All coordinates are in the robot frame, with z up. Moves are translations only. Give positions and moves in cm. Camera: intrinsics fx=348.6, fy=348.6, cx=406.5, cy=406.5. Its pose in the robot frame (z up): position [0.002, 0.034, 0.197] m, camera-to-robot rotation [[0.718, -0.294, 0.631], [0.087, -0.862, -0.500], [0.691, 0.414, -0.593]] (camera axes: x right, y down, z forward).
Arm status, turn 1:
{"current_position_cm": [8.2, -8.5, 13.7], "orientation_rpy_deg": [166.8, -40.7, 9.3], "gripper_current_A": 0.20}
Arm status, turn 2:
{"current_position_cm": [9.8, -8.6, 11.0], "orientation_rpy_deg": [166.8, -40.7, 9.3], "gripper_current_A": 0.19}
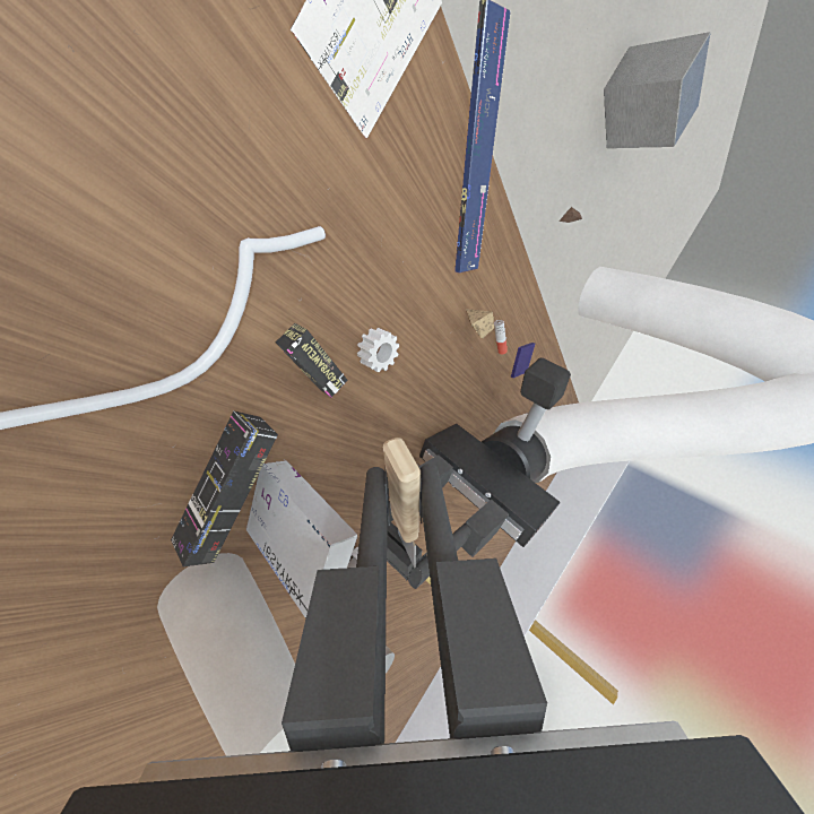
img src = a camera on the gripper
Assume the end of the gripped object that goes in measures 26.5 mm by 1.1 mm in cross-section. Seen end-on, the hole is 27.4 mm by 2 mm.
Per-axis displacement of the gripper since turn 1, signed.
[1.6, -0.1, -2.7]

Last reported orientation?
[166.8, -40.7, 9.3]

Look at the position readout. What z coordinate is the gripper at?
11.0
